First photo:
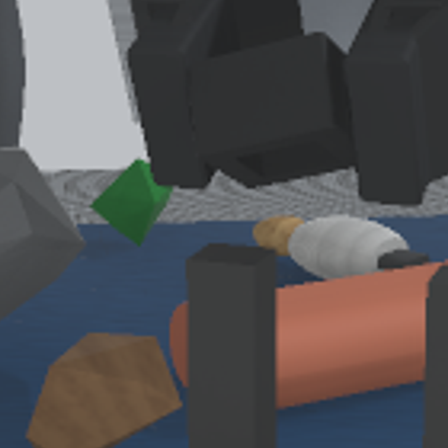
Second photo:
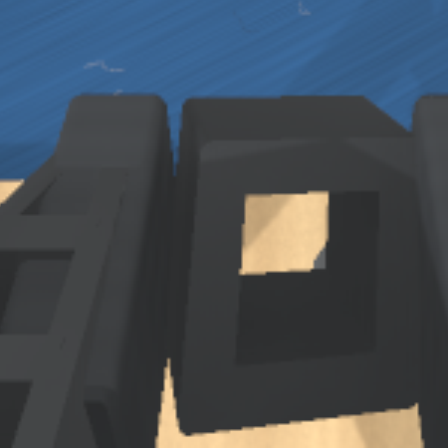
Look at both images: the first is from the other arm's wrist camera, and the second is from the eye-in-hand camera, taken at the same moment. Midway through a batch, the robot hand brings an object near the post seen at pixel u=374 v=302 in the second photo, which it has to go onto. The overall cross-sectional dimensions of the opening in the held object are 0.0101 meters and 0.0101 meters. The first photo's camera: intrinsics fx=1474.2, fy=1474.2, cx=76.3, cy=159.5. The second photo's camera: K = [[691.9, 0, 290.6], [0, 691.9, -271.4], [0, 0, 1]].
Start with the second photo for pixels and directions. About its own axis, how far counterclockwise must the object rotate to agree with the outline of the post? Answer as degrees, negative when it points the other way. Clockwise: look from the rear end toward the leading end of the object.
1

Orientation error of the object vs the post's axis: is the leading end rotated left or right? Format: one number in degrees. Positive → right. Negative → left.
-15

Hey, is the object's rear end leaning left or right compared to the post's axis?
right

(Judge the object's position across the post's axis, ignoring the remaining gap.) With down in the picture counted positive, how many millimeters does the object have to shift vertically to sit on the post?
6.6 mm

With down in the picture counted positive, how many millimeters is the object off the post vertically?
-6.6 mm

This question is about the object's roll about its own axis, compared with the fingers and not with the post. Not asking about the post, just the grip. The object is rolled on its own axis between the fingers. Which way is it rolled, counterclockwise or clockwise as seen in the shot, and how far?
Clockwise, 3°

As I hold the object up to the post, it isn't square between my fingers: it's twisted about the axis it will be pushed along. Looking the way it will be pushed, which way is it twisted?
Clockwise

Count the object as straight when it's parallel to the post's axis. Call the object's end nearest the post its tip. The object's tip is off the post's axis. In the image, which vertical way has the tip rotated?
Up

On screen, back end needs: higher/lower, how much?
Higher, 25°
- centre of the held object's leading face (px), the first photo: (288, 160)
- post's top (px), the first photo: (231, 253)
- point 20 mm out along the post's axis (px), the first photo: (231, 98)
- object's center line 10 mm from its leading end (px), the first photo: (279, 81)
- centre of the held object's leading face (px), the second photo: (272, 204)
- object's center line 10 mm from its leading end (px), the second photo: (304, 262)
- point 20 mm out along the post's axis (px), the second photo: (399, 305)
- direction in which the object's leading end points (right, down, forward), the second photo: [-0.26, 0.22, 0.94]
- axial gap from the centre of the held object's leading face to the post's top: 14.1 mm
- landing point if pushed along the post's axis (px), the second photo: (274, 218)
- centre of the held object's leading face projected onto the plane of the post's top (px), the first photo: (288, 274)

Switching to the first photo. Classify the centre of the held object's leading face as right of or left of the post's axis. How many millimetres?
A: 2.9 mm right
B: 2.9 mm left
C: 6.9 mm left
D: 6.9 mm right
D

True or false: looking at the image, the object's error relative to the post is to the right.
True

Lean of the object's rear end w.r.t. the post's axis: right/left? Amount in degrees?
6° left

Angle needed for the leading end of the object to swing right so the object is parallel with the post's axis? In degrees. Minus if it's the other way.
-6
